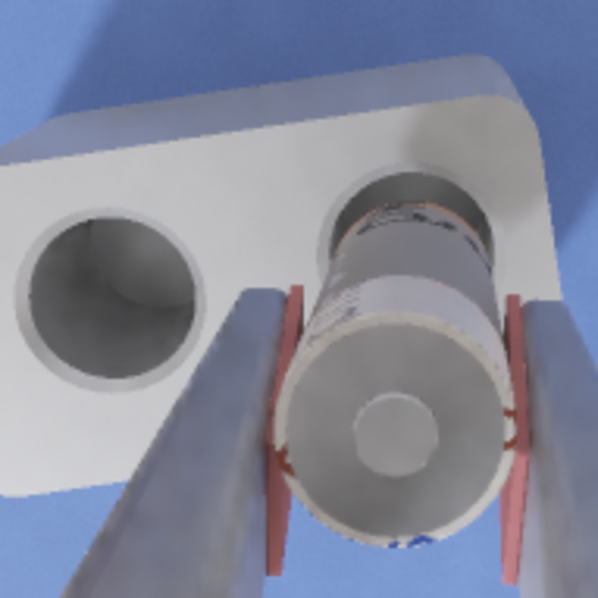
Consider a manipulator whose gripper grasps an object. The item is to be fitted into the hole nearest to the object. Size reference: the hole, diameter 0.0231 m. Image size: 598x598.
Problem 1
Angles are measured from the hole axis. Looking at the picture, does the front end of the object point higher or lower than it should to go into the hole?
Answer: lower
